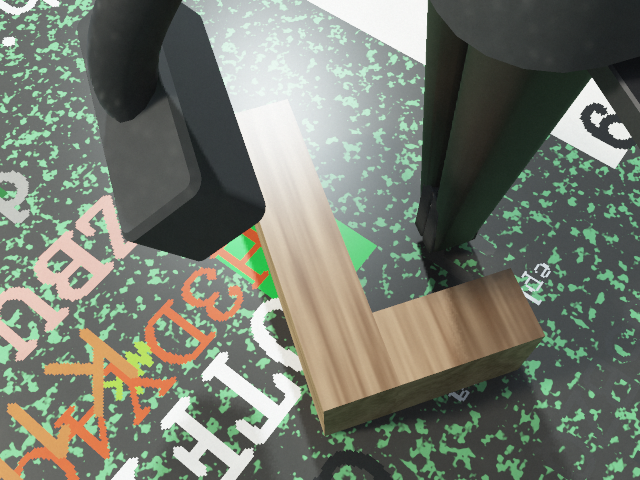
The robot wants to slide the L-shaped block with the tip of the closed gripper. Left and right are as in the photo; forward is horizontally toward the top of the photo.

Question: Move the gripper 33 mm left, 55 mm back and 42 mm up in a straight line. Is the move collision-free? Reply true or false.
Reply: false
